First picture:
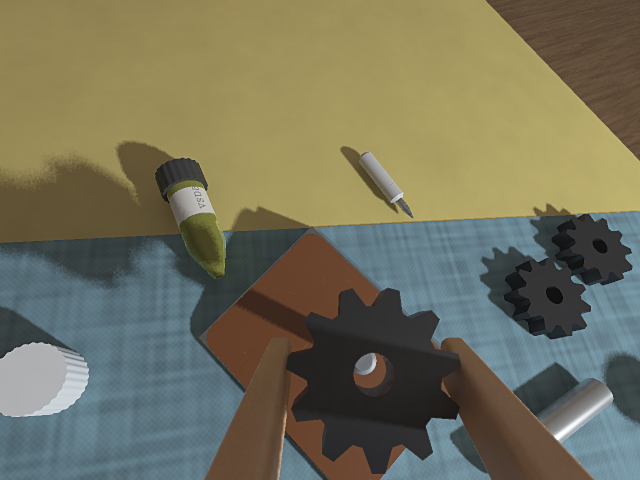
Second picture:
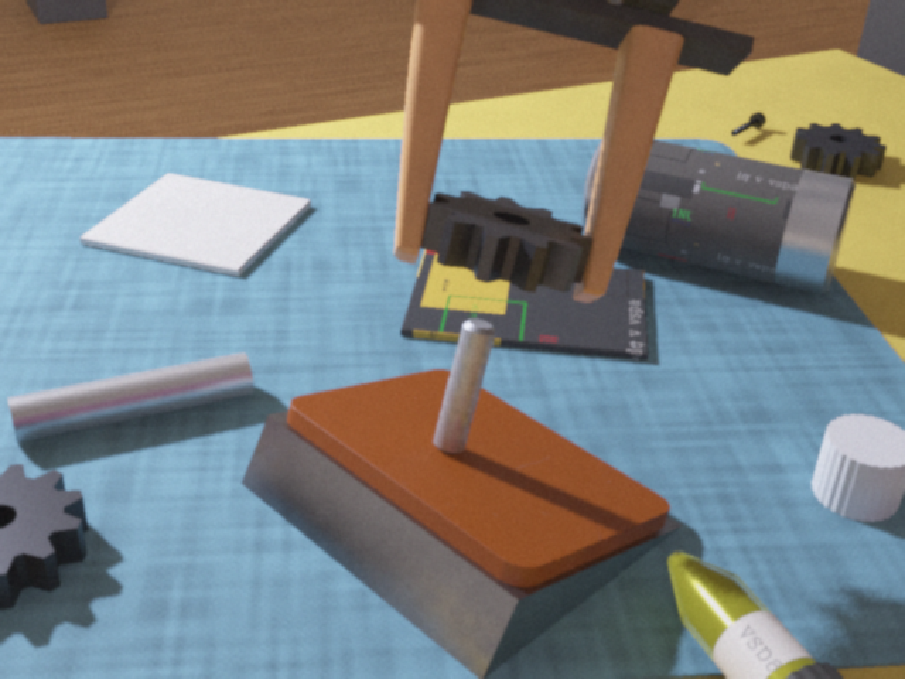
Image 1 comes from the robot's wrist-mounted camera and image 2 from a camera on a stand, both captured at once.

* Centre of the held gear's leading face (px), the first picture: (367, 368)
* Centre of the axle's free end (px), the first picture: (363, 360)
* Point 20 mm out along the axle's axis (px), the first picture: (370, 366)
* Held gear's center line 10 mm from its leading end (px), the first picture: (372, 372)
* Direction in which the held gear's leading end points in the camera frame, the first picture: [0.00, 0.23, 0.97]
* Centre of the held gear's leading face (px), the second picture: (500, 260)
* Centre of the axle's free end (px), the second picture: (480, 323)
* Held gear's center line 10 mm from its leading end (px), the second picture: (508, 229)
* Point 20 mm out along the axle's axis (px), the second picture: (496, 263)
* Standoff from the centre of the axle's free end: 21 mm
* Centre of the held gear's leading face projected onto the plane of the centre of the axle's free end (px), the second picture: (483, 323)
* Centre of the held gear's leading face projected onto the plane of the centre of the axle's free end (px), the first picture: (360, 362)

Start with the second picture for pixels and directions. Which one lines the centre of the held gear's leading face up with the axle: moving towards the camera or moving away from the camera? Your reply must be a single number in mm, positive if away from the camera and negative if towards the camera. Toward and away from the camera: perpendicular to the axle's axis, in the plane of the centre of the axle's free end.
-1

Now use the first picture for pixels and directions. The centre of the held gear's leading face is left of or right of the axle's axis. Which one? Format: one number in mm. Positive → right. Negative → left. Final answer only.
-1

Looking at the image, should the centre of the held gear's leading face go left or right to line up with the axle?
Right
